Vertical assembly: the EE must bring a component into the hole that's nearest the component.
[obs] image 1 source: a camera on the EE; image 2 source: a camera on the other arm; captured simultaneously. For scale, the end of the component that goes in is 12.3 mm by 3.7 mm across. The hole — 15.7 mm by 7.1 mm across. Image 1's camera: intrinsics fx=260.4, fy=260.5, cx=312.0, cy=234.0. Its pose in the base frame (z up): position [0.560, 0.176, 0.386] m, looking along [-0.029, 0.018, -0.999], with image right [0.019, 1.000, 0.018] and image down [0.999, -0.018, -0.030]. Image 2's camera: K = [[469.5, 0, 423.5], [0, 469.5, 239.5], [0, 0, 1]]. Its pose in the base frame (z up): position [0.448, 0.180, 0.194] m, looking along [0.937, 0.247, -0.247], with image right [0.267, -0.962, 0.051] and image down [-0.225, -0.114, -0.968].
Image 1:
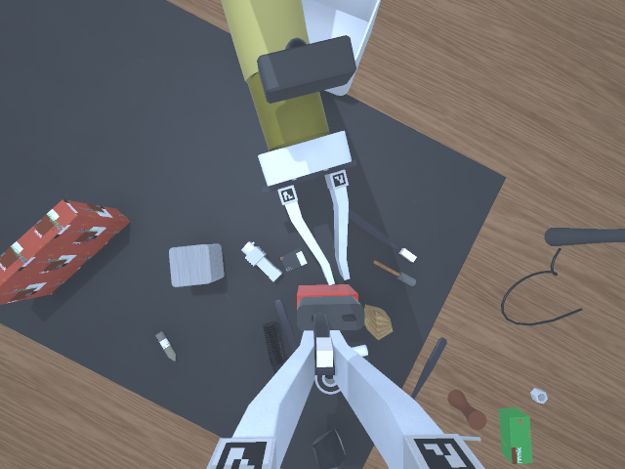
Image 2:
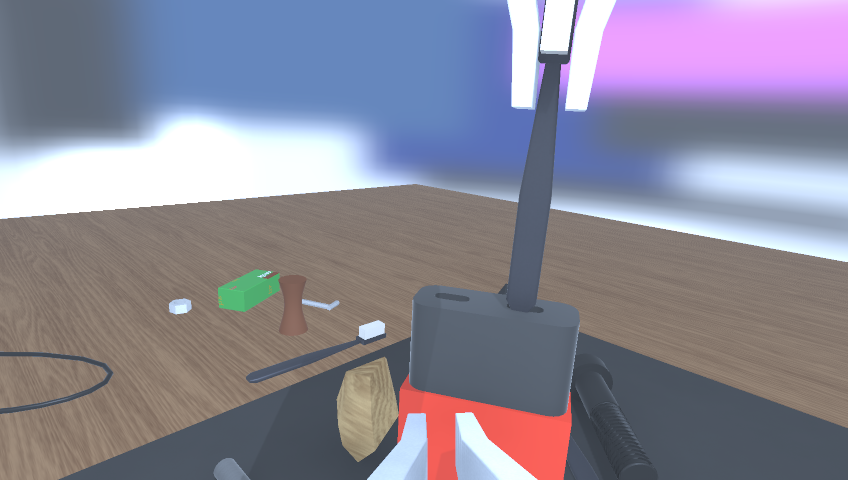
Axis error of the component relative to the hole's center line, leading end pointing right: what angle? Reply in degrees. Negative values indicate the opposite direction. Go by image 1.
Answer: 1

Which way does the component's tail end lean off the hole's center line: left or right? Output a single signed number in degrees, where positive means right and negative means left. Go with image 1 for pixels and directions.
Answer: -1

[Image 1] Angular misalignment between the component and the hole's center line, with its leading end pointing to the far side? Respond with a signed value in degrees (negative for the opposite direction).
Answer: 1

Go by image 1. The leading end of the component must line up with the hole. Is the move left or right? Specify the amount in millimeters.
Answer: 2.4 mm left

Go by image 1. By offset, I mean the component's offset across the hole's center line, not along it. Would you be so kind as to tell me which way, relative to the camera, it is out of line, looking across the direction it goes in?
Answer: Toward the camera
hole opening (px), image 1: [318, 318]
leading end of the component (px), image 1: [320, 314]
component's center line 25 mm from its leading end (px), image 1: [320, 321]
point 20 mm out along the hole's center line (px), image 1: [319, 324]
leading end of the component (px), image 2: [519, 310]
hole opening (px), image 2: [525, 307]
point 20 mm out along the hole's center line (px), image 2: [530, 262]
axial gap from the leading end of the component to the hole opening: 0.2 mm
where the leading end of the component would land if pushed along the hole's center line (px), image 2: [519, 310]
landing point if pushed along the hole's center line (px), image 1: [320, 314]
